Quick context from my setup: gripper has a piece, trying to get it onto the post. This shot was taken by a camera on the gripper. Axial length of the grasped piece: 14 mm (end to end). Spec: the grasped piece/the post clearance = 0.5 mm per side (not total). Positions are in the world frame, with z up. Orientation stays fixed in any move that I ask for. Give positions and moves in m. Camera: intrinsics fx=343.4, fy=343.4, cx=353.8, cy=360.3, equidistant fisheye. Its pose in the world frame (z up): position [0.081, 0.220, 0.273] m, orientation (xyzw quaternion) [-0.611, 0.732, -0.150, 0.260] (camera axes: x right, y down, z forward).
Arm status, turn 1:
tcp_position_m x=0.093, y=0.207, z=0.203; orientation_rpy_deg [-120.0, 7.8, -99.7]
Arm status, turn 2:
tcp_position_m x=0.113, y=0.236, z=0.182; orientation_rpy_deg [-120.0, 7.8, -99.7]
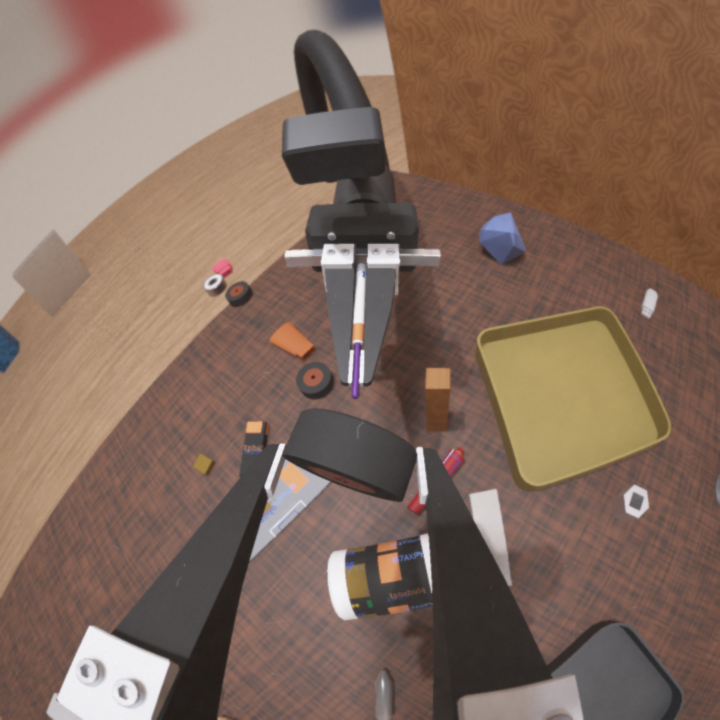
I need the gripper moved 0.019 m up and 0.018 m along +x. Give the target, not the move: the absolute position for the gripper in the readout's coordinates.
x=0.131, y=0.236, z=0.201
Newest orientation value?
[-120.0, 7.8, -99.7]
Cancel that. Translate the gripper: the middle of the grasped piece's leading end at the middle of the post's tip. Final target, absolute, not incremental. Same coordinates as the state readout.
x=0.148, y=0.241, z=0.140
